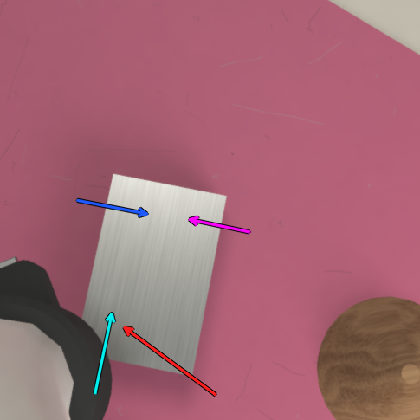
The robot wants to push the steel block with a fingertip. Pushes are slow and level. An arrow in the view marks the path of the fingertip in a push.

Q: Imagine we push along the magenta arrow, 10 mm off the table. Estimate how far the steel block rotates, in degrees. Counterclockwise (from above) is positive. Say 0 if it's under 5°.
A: 21
